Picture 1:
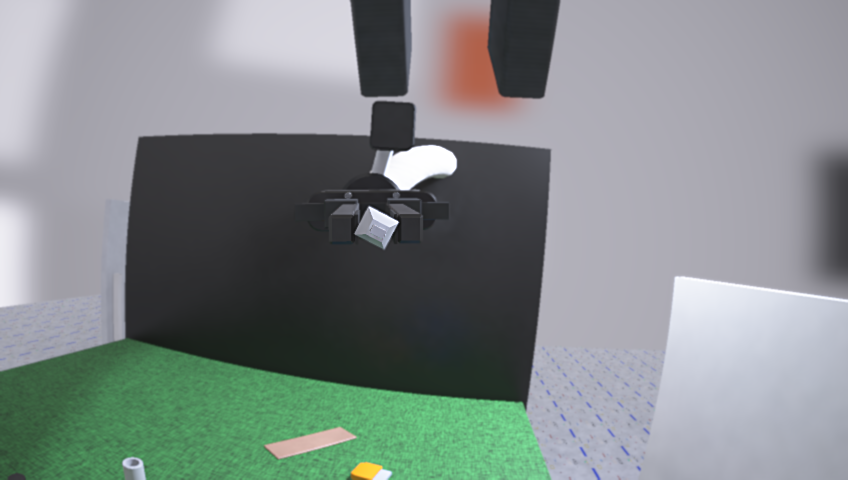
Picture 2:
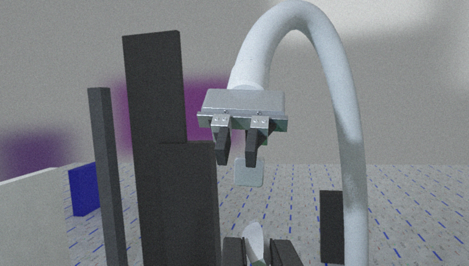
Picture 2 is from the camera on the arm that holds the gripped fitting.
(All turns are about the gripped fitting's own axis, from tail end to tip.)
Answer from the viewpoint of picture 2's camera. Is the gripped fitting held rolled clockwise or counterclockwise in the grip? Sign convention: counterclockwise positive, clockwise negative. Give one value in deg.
+28
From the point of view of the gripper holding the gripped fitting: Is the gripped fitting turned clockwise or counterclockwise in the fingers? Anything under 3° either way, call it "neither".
counterclockwise
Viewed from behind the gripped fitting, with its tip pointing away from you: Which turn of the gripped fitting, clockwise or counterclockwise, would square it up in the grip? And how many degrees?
clockwise, 28°
